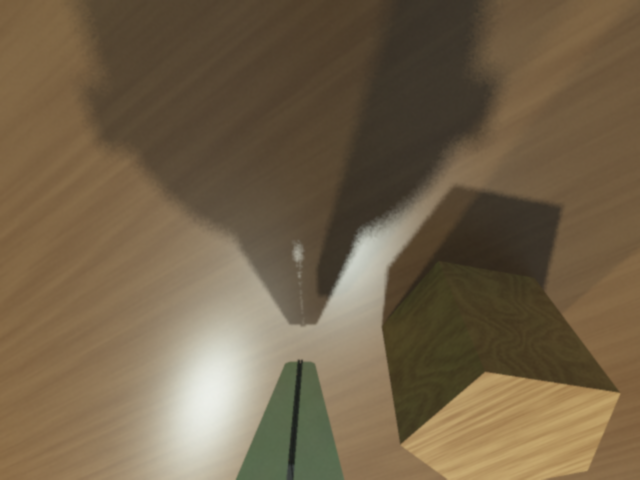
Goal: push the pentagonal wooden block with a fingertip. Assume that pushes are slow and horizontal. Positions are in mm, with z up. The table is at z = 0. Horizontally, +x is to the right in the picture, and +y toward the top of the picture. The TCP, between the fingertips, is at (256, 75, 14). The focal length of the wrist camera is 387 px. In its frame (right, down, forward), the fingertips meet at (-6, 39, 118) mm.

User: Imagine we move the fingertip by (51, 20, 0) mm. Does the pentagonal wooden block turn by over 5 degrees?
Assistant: Yes.

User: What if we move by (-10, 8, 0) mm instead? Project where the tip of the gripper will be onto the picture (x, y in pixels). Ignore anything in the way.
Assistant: (265, 349)

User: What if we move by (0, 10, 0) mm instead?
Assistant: (300, 345)

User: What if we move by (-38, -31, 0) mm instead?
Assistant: (195, 428)

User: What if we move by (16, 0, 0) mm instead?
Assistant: (353, 370)

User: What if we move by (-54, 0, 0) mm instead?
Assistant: (125, 365)
